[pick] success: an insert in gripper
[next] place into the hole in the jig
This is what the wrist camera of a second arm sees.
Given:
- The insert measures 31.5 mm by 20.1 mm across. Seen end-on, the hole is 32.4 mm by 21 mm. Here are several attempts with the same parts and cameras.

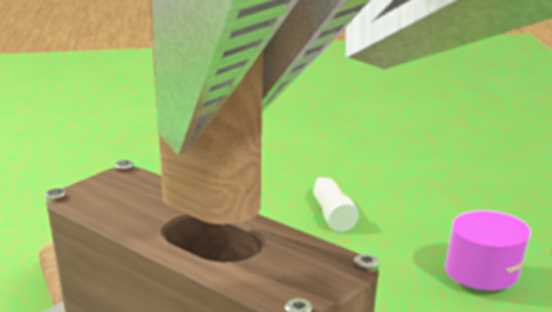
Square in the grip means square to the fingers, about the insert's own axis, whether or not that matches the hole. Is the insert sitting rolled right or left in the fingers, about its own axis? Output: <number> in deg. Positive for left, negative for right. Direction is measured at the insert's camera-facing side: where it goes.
0
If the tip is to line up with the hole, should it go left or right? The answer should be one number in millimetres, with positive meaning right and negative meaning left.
0.0
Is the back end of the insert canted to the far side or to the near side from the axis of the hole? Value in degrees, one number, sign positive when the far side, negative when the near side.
0
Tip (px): (211, 201)
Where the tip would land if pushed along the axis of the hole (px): (212, 236)

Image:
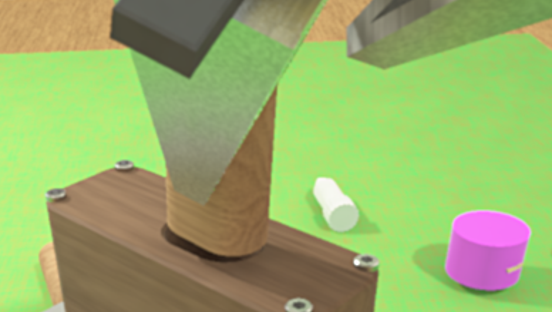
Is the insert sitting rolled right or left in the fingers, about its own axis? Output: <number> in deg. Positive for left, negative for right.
15
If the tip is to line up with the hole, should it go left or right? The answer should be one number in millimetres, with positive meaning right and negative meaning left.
-1.4
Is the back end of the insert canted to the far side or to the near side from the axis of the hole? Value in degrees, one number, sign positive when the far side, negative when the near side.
-5
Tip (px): (216, 227)
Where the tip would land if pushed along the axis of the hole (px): (217, 248)

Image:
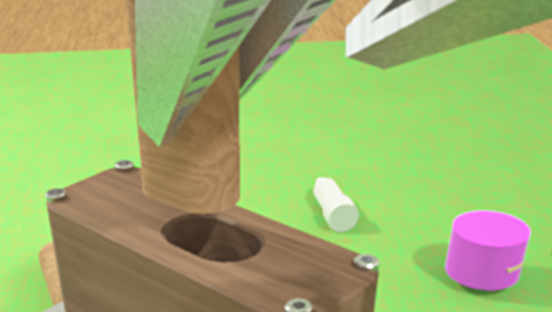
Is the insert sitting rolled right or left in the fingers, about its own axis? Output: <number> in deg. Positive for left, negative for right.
0
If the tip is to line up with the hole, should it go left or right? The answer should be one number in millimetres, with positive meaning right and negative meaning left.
5.9
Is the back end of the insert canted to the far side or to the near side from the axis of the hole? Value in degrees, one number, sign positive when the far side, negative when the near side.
0
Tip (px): (190, 192)
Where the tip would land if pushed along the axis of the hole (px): (192, 228)

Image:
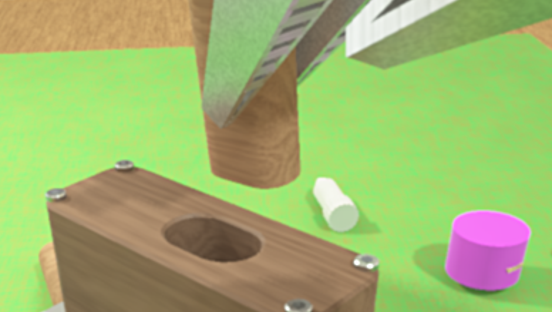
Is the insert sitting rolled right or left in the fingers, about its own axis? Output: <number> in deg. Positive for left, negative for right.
0
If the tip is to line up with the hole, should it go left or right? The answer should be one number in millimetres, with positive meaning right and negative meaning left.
-13.3
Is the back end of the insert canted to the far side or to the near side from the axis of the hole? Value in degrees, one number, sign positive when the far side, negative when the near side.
-5
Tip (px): (254, 168)
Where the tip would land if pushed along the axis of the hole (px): (254, 191)

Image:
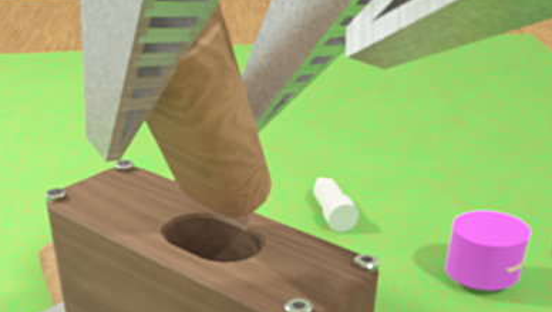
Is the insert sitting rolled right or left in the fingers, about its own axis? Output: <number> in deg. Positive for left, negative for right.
-11
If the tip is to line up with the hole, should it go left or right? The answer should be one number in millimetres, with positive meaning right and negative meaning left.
-3.6
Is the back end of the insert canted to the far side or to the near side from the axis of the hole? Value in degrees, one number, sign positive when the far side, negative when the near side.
-32
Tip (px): (222, 179)
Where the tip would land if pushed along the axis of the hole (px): (223, 220)

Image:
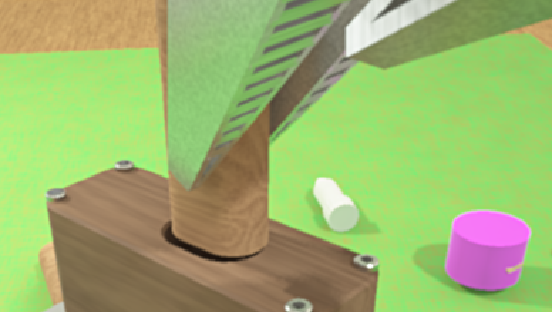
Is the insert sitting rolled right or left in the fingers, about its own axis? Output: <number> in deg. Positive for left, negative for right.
0
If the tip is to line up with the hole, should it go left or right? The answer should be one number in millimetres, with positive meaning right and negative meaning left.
-2.2
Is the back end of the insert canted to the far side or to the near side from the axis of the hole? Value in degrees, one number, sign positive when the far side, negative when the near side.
0
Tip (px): (219, 233)
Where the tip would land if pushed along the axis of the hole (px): (219, 235)

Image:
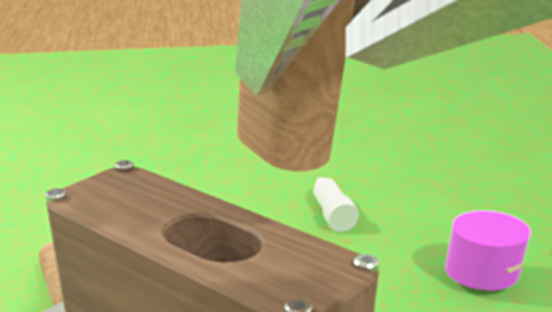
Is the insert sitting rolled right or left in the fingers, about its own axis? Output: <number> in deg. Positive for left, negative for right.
15
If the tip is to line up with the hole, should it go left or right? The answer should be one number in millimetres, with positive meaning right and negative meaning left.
-20.5
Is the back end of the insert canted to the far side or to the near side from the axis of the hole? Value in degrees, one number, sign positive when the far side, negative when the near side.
-7
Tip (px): (282, 143)
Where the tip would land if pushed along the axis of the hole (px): (280, 224)
